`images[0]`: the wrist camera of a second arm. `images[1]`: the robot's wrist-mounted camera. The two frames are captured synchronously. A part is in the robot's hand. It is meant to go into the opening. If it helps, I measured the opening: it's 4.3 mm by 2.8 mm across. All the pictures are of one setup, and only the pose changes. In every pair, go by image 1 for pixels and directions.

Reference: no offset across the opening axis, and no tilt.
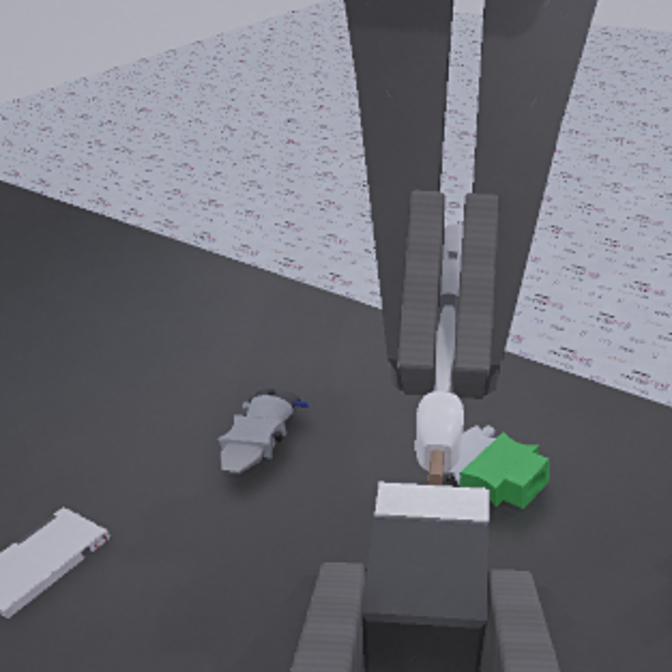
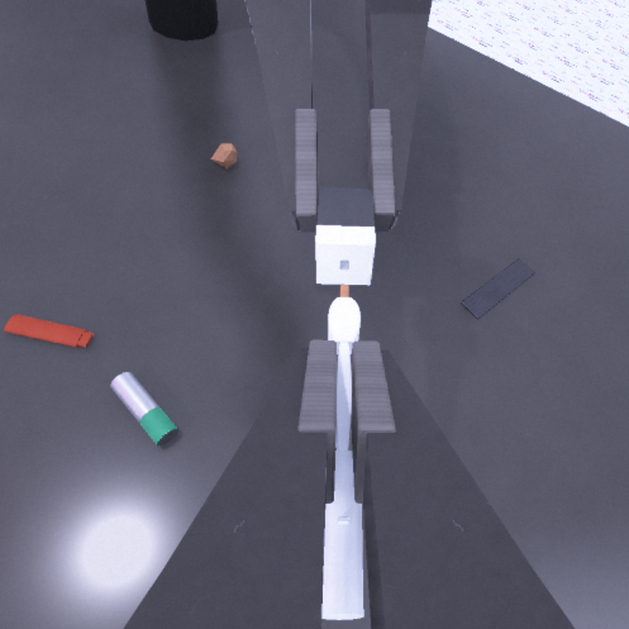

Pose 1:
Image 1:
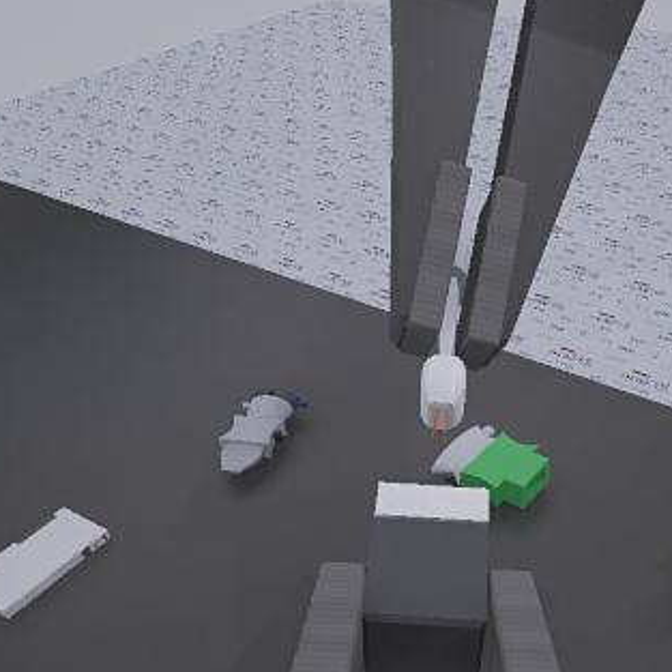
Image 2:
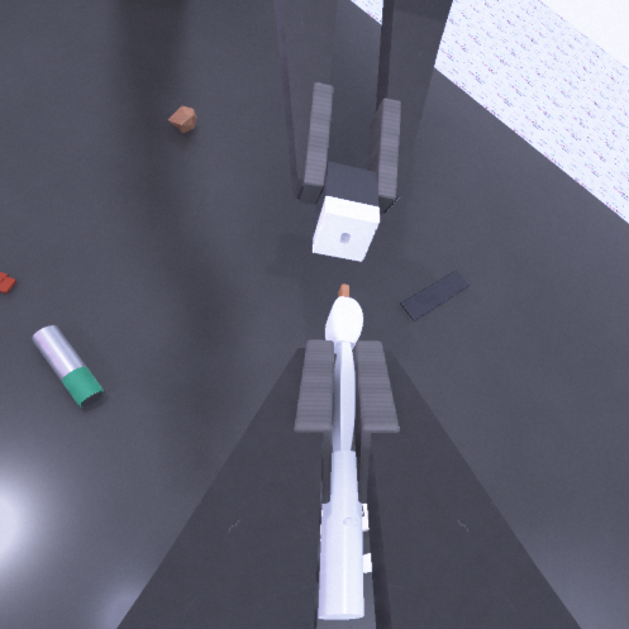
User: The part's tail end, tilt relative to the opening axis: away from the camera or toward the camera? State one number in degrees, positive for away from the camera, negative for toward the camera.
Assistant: 0
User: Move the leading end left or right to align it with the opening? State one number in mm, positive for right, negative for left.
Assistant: -0.1
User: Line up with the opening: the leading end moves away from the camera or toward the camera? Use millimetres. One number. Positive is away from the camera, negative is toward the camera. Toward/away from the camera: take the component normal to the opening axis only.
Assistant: 0.0
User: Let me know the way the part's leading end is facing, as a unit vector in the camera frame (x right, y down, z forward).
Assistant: [-0.06, 0.73, -0.69]
